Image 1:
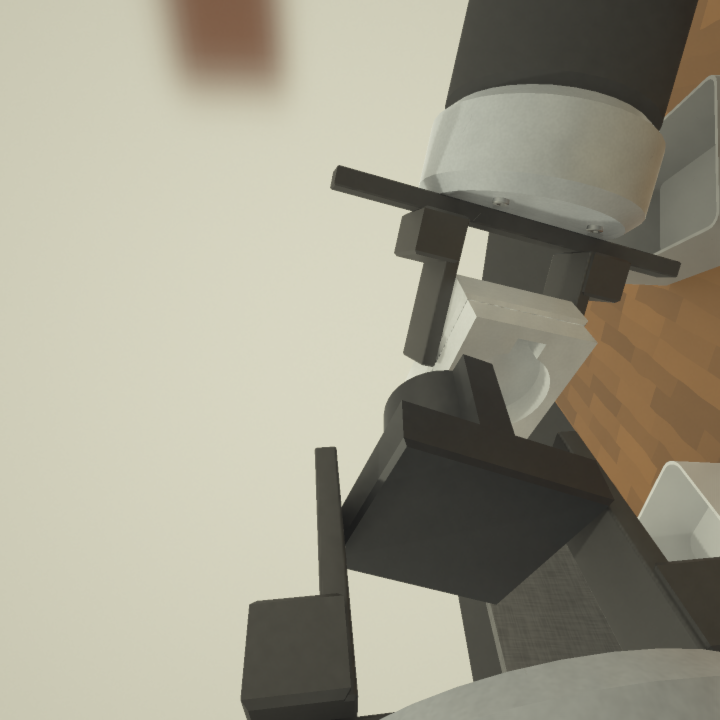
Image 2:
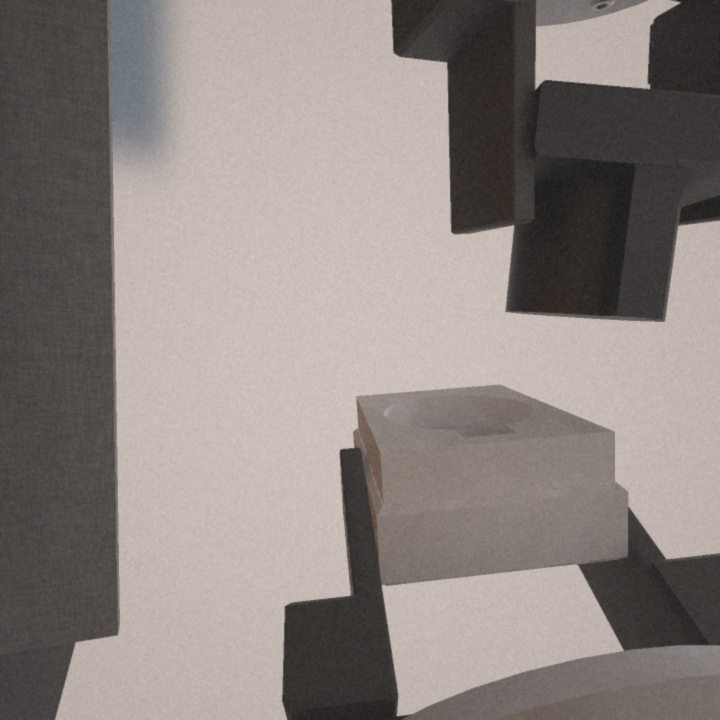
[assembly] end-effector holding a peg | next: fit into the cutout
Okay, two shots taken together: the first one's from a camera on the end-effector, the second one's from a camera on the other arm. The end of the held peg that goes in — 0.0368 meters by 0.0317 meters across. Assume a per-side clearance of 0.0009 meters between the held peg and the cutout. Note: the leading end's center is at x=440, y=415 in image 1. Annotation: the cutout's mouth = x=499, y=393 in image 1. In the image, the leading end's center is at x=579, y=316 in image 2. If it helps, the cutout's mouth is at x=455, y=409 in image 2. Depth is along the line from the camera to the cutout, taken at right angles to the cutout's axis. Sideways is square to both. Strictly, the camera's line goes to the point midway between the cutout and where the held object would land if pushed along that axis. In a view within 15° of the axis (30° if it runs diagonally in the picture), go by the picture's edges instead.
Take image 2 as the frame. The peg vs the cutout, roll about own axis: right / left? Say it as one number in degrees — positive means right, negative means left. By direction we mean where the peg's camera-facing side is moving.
-4
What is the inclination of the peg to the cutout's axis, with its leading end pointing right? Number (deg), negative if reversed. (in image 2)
-7
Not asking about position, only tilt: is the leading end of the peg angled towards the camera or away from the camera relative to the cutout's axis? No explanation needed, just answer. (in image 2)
Towards
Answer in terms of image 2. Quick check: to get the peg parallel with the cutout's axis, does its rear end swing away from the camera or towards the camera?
Towards
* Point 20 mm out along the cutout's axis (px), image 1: x=521, y=439
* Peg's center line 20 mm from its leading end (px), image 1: x=449, y=472
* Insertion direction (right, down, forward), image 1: [-0.09, -0.62, 0.78]
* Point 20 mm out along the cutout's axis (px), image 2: x=452, y=322
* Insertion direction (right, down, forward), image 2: [0.06, 0.99, 0.11]
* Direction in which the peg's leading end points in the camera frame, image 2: [-0.07, 0.99, 0.10]
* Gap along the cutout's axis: 19.6 mm
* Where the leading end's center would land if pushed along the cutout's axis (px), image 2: x=580, y=403
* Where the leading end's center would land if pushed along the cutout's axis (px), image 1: x=426, y=370
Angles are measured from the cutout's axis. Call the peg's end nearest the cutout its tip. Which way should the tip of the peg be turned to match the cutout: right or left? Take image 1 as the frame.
Left
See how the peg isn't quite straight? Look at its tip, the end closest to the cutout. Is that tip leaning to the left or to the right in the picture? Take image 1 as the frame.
Right
